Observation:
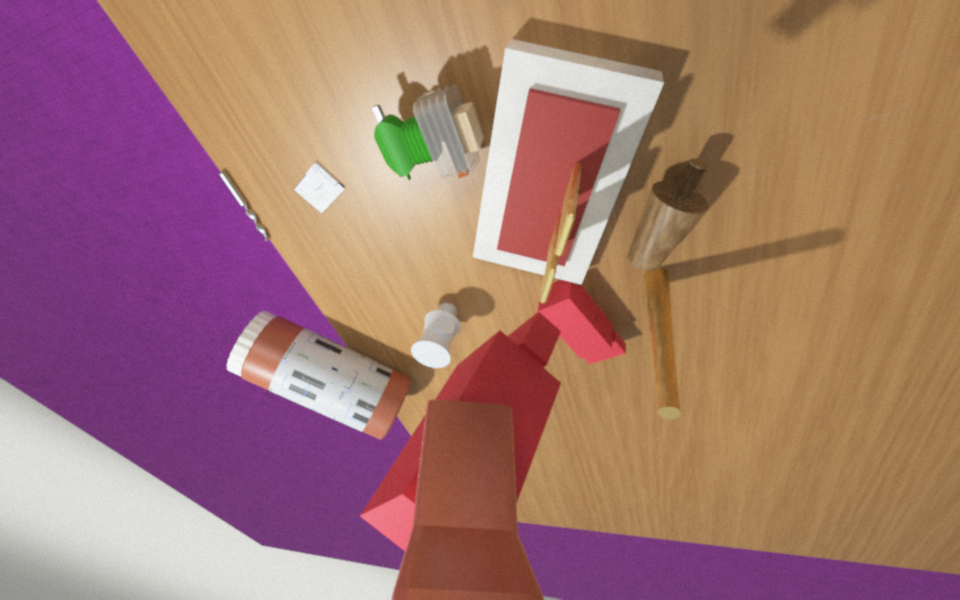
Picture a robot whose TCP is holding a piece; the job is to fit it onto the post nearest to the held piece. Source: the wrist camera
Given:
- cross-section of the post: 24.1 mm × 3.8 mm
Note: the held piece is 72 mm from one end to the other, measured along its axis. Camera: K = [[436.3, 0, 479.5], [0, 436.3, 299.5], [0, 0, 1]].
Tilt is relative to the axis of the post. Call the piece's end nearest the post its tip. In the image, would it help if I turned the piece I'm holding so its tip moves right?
No

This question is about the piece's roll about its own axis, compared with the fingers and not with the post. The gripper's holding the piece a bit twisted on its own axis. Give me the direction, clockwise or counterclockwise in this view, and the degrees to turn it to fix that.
Counterclockwise, 25°

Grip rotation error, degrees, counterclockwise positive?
-25°

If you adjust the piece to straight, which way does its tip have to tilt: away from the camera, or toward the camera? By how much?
Toward the camera, 6 degrees

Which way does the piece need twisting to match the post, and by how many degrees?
Counterclockwise, 26°

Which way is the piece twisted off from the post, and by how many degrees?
Clockwise, 26°

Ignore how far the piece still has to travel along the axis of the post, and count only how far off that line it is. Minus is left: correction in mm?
9.0 mm

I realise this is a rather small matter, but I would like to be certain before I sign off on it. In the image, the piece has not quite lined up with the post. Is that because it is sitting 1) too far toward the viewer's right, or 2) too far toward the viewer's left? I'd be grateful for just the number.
2

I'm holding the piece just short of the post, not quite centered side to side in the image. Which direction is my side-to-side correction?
Rightward.

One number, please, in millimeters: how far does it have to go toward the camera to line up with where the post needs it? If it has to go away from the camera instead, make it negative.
-1.0 mm

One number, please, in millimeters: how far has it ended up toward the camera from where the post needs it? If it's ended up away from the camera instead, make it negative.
+1.0 mm
